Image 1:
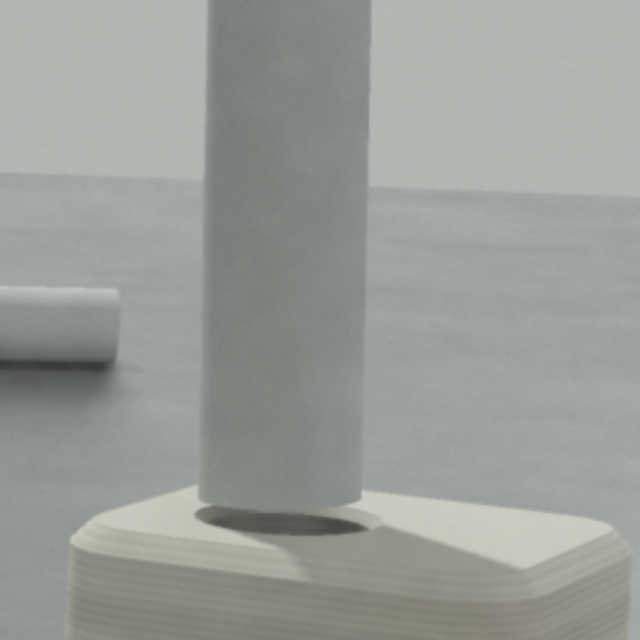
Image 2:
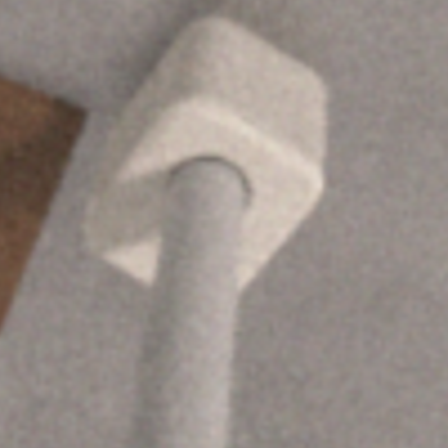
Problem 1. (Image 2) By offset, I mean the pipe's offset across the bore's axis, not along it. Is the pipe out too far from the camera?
No

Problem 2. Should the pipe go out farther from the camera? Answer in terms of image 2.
Yes

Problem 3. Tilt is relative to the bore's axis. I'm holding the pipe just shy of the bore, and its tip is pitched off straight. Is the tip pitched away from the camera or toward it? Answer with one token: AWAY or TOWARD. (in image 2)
AWAY

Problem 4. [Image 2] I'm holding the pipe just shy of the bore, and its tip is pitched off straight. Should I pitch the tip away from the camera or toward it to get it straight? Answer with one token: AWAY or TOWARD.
TOWARD
